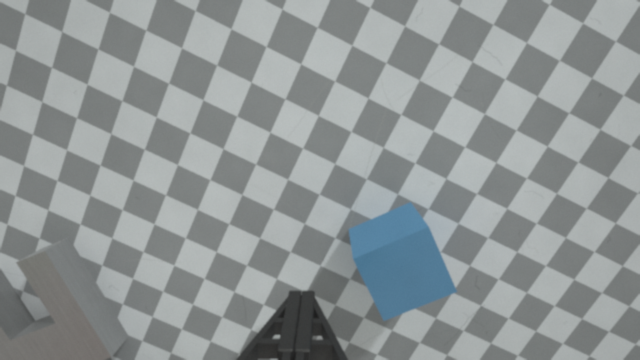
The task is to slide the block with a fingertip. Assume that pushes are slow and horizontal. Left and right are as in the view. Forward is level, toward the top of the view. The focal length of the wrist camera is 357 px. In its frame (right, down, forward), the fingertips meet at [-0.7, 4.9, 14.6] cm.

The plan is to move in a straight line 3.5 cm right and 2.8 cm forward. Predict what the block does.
It slides, and turns clockwise by about 45° (seen from above).

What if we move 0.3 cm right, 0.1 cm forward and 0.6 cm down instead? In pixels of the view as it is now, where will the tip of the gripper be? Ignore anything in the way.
[310, 289]

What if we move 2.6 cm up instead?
[296, 341]
